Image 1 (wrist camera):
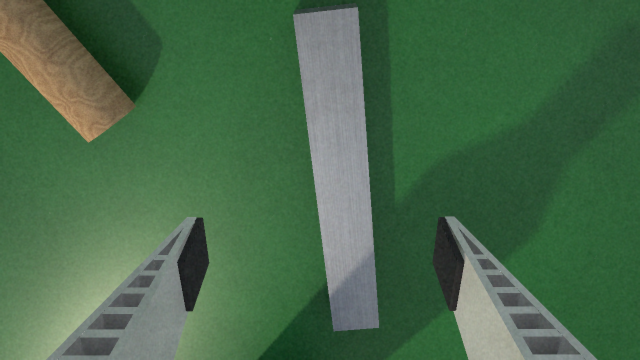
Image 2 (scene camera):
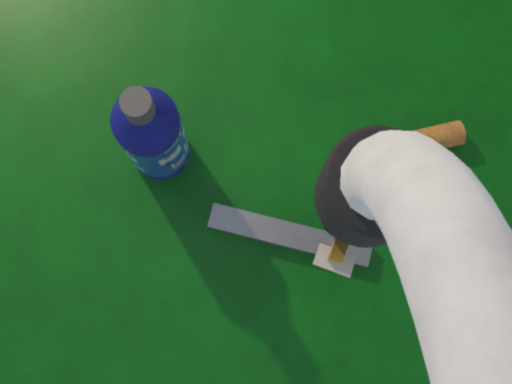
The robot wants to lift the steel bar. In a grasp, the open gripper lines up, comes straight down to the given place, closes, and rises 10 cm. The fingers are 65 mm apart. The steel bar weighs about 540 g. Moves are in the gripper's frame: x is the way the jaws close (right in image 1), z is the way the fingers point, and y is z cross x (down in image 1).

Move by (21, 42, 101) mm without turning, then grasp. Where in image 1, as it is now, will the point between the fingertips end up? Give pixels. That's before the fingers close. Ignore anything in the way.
(361, 194)

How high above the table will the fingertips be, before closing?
4 mm

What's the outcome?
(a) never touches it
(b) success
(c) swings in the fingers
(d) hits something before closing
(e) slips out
b

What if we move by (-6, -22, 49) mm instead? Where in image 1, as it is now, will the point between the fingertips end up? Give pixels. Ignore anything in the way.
(304, 109)

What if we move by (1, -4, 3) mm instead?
(323, 223)

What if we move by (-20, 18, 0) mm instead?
(253, 288)

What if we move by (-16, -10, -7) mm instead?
(258, 223)

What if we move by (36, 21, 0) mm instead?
(439, 297)

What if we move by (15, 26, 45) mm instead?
(358, 229)
